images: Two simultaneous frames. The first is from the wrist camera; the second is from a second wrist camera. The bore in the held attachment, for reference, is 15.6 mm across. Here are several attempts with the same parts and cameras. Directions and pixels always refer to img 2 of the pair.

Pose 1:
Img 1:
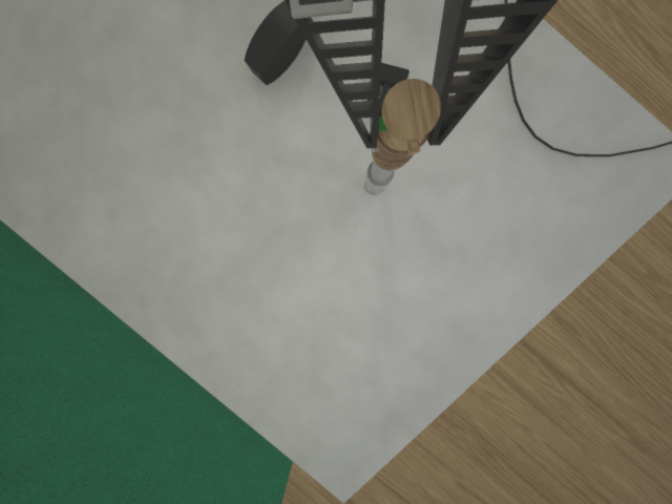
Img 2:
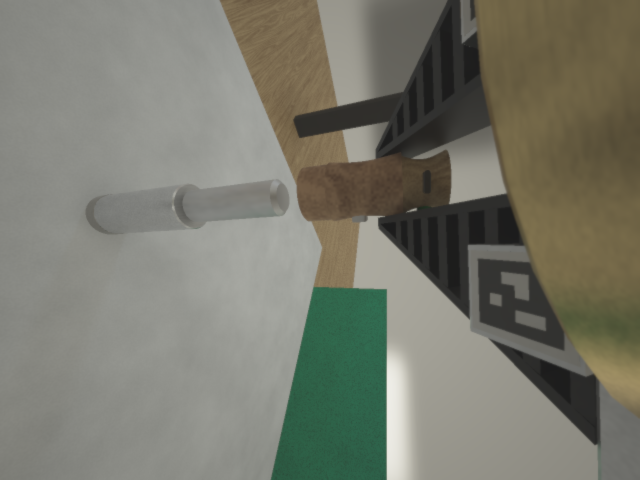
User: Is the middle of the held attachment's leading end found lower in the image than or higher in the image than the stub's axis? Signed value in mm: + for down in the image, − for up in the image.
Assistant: 0
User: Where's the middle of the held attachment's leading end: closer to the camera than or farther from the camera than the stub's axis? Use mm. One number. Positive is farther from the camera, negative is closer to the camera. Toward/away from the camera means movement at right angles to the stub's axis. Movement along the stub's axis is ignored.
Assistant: 0

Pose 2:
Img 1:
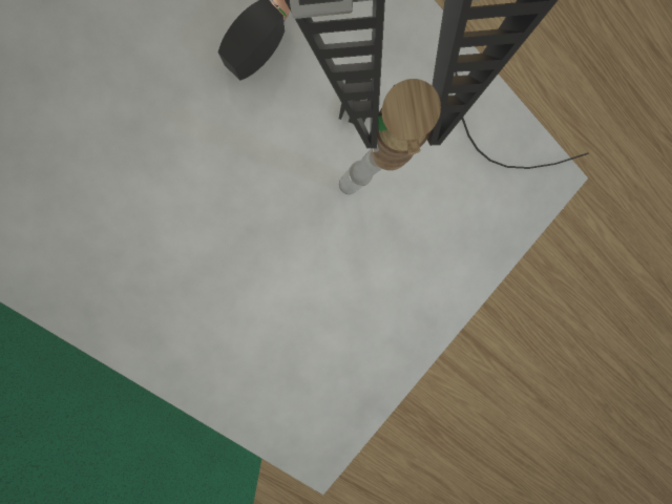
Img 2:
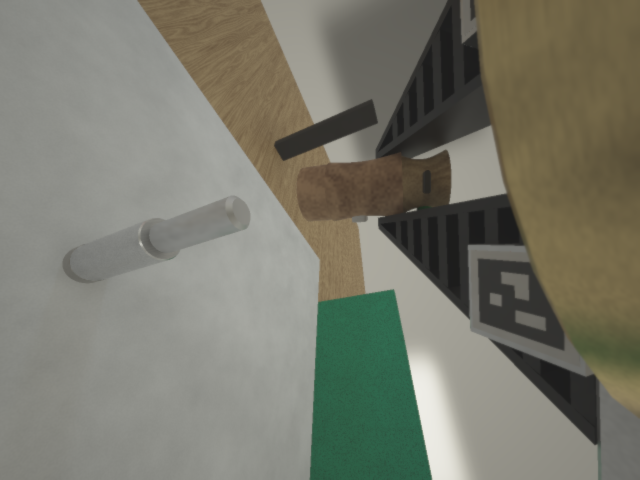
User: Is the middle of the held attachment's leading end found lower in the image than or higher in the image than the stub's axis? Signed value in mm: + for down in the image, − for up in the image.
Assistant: 2
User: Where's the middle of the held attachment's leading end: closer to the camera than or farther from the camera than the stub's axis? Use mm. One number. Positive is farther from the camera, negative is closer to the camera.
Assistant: 3

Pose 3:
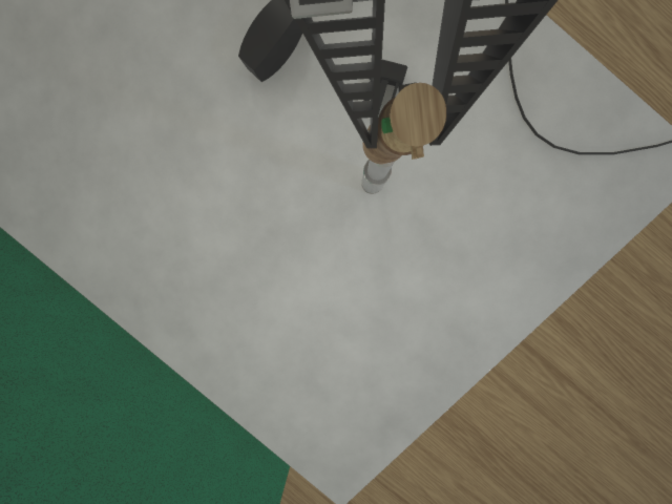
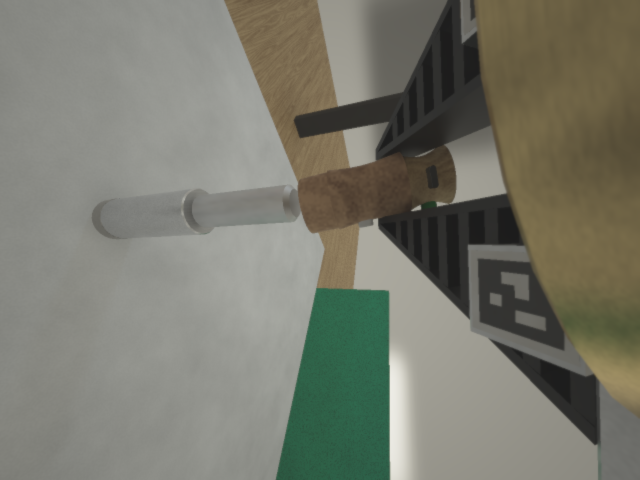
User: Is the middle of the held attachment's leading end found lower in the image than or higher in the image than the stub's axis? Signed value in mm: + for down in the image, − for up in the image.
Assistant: 2
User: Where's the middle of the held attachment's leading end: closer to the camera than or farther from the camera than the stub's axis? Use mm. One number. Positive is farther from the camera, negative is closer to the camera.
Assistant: -4
